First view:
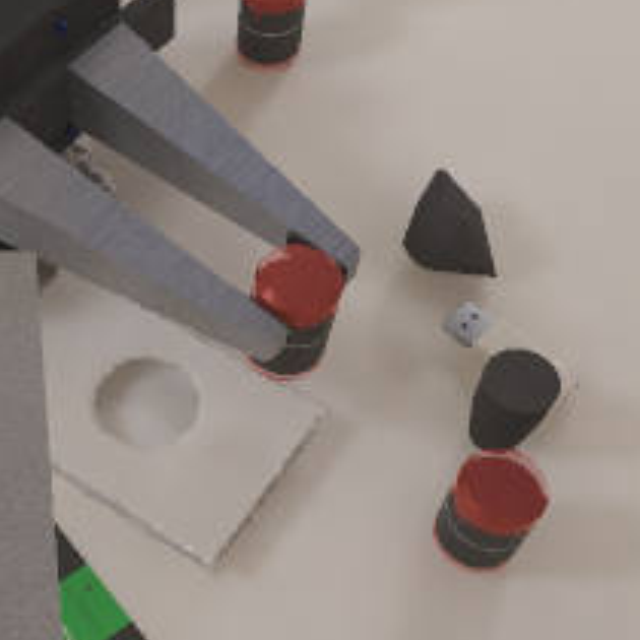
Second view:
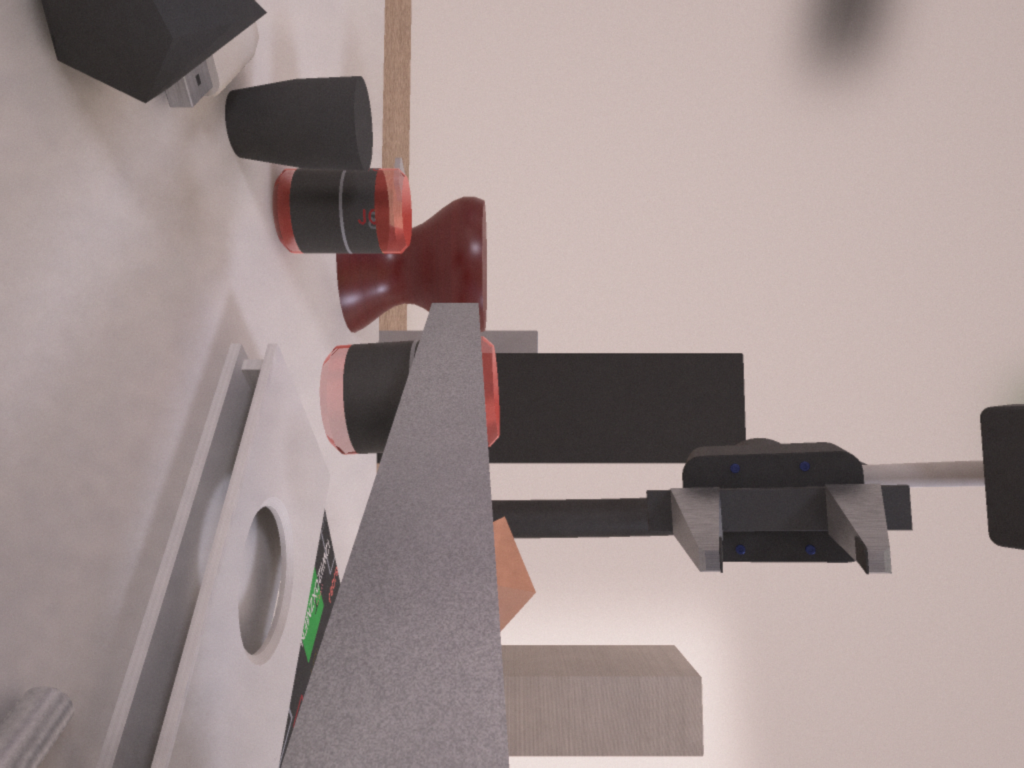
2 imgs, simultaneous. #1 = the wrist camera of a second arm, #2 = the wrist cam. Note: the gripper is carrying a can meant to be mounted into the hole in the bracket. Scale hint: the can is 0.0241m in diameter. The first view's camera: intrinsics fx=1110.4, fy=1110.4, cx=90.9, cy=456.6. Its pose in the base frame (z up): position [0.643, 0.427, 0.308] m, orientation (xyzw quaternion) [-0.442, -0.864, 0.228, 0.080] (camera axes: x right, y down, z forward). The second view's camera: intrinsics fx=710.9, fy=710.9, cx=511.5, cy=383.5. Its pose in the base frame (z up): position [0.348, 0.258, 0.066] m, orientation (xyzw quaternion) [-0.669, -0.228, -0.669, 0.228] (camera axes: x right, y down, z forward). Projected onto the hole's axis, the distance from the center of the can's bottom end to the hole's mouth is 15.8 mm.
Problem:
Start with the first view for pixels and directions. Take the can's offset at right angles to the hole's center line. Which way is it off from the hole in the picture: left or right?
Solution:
Right
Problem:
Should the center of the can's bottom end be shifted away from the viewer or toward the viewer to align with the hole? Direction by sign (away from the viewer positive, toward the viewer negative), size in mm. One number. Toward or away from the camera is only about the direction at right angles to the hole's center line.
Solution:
-9.7
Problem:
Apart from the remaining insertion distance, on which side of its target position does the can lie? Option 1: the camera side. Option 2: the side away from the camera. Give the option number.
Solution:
2
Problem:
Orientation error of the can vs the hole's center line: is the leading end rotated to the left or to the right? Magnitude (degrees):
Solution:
Left, 3°
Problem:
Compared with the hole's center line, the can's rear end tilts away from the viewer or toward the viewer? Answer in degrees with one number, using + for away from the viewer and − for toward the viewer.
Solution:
2
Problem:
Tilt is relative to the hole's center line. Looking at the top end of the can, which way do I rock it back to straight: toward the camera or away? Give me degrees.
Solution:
Toward the camera, 2°
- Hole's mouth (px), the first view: [146, 399]
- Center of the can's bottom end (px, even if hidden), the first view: [281, 351]
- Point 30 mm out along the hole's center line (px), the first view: [144, 345]
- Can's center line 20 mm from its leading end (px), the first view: [291, 310]
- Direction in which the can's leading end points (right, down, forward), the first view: [0.00, 0.49, 0.87]
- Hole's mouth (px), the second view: [269, 578]
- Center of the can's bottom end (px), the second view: [333, 400]
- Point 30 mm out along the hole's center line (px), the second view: [401, 578]
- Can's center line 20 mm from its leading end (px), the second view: [423, 395]
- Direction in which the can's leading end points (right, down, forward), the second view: [-1.00, 0.06, 0.03]
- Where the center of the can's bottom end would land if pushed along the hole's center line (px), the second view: [261, 400]
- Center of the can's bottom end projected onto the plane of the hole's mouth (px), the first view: [276, 379]
